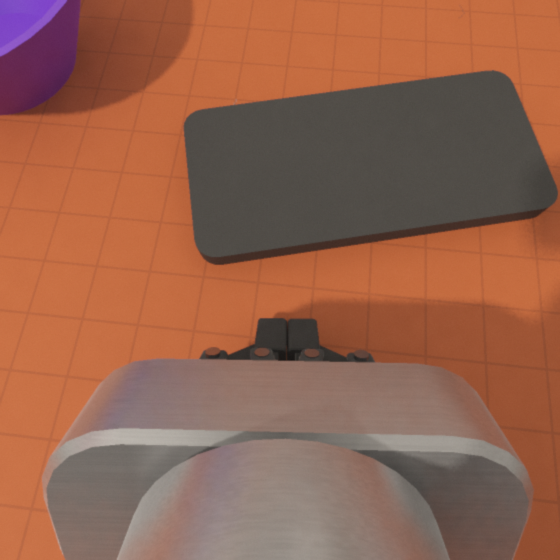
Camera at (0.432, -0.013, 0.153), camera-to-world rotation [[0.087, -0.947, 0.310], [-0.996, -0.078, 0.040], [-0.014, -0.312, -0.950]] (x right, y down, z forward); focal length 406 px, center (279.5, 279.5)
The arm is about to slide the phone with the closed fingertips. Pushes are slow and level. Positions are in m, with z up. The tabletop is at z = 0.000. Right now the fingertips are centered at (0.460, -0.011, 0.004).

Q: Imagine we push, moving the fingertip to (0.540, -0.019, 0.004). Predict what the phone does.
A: It slides, and turns clockwise by about 25° (seen from above).

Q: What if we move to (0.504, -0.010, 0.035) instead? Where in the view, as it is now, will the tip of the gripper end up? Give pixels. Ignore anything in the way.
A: (295, 185)
